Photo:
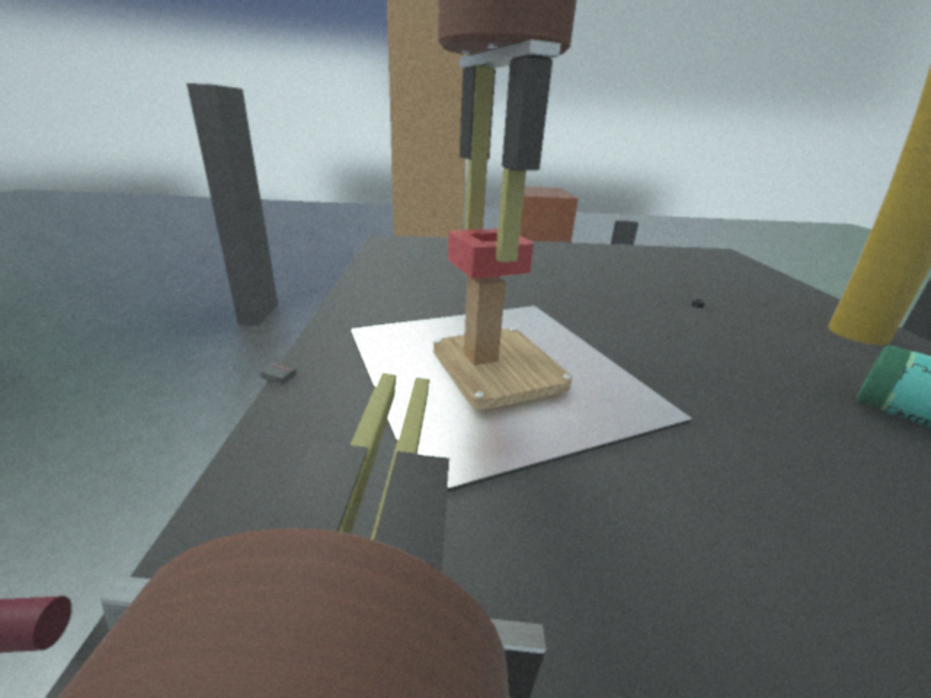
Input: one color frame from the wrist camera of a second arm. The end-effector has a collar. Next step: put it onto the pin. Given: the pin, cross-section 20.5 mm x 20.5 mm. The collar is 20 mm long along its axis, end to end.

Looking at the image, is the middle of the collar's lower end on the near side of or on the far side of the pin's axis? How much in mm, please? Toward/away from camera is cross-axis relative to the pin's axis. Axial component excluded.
Unclear from this view: probably between 10.0 mm to the near side and 3.0 mm to the far side. I'd look again from closer, or from another side.
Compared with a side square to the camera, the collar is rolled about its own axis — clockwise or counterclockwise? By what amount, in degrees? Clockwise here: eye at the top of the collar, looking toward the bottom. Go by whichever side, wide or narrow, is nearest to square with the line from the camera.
counterclockwise, 27°
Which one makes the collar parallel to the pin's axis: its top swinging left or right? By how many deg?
0°
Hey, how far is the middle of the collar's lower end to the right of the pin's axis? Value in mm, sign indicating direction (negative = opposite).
0.3
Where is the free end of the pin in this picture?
(486, 278)
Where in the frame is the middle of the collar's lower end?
(487, 266)
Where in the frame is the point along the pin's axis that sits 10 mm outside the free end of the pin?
(487, 264)
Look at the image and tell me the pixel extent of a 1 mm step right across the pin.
1.4
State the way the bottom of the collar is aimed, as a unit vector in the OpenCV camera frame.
[-0.04, 0.89, 0.46]
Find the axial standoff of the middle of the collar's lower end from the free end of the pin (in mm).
9.0 mm
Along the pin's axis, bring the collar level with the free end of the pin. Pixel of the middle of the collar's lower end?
(486, 278)
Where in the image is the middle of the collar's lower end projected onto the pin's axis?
(487, 266)
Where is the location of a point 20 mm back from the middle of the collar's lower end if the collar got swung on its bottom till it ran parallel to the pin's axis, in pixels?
(489, 237)
